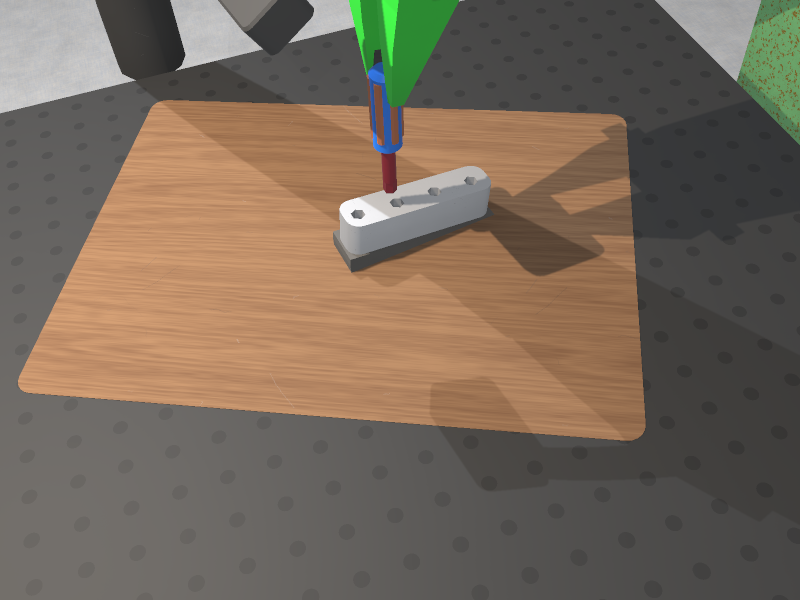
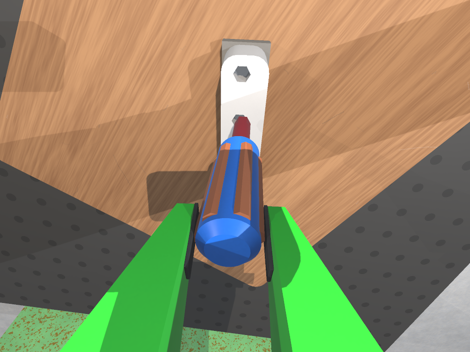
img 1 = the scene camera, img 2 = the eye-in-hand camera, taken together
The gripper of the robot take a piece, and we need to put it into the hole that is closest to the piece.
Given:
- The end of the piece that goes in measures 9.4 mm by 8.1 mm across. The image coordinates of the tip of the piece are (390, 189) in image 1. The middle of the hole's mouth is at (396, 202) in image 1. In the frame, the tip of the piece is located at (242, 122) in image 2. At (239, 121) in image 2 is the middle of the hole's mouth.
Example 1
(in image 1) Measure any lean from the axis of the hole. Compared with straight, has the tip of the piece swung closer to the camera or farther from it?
farther
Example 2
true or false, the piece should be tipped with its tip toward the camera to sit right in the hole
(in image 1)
true
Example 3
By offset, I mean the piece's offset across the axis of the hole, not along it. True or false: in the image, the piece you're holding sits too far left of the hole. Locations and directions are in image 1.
True
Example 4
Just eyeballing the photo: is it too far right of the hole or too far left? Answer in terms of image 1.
It's too far left.
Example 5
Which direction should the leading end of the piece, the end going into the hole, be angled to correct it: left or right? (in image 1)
left
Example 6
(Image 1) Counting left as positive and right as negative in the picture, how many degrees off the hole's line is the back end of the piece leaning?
3.8°
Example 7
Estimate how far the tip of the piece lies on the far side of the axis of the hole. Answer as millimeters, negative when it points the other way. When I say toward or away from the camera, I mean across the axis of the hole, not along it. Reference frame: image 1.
-0.4
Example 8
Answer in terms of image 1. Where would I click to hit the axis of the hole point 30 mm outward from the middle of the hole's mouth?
(398, 168)
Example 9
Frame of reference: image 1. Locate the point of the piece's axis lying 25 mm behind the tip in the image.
(388, 162)
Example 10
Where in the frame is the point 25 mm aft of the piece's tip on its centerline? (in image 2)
(240, 140)
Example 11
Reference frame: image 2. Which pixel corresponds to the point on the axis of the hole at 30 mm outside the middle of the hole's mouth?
(238, 145)
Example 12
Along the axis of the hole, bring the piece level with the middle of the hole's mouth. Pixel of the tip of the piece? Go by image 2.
(242, 114)
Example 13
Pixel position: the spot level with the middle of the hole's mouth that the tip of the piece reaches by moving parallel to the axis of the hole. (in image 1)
(389, 202)
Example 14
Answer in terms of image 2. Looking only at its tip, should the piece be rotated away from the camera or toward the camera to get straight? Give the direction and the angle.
Toward the camera, 5.3°
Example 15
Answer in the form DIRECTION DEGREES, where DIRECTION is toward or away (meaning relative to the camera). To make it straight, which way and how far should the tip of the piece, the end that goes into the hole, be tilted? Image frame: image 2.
toward 5.3
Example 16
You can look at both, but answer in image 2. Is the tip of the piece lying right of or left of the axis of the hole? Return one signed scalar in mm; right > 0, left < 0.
2.0
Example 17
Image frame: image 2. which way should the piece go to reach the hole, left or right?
left
